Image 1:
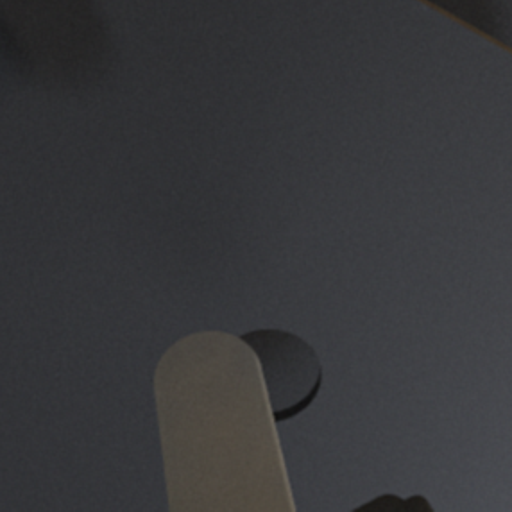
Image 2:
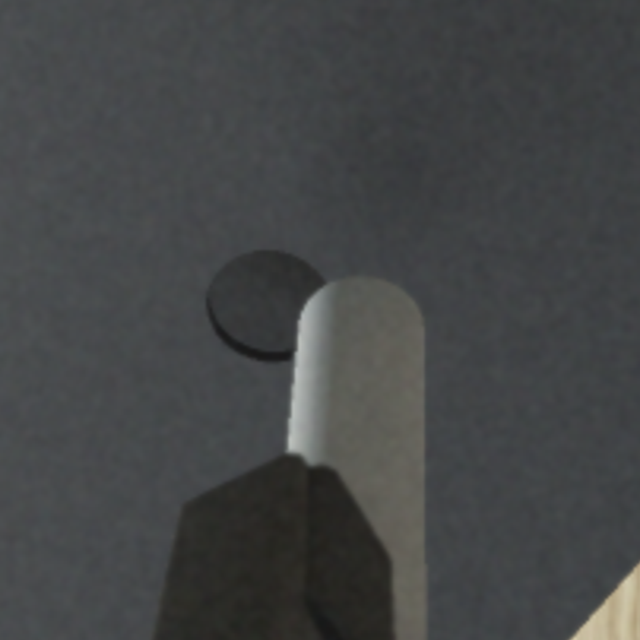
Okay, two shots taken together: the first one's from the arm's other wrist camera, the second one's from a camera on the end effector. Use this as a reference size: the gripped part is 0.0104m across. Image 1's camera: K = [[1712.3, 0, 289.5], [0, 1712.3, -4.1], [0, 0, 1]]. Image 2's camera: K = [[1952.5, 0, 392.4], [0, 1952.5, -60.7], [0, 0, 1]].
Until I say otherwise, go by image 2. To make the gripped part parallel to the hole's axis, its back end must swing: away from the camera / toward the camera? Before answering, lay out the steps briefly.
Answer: If it were straight, the gripped part would be seen about 31° from end-on
It's seen about 35° from end-on
Its back end leans 35 - 31 = 4° away from the camera, so its leading end points toward the camera
So: toward

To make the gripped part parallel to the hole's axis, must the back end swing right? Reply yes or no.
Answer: no

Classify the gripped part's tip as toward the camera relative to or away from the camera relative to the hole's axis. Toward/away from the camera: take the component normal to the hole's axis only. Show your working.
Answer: Image 2: leading end at x=361, y=329, hole at x=269, y=306
Image 1: leading end at x=208, y=379, hole at x=266, y=376
Let g be the gap along the axis, d the offset away from image 2's camera, and s the offset to the right in image 2
s ≈ 8.2 mm
In image 2 it looks 0.2 mm out along the axis: 0.51 g + 0.86 d - 0.04 s = 0.2
In image 1 it looks -5.7 mm across the axis (right is positive): 0.98 d + 0.2 s = -5.7
Solving: g = 13.7 mm, d = -7.5 mm
So: toward
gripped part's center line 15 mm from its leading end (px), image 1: x=224, y=468
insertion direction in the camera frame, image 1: [-0.07, -0.36, 0.93]
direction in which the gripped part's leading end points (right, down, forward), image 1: [-0.14, -0.32, 0.94]
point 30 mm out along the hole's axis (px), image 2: x=226, y=503
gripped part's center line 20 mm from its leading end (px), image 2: x=354, y=485
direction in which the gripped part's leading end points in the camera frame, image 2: [0.01, -0.40, 0.92]
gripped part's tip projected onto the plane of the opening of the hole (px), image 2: x=371, y=251
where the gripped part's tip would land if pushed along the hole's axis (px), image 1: x=204, y=304

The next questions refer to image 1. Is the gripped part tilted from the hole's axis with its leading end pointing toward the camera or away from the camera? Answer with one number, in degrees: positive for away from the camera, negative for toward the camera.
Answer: 2

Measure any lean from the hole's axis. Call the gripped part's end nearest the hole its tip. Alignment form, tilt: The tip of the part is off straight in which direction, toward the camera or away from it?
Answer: The tip is off straight by 2° away from the camera.
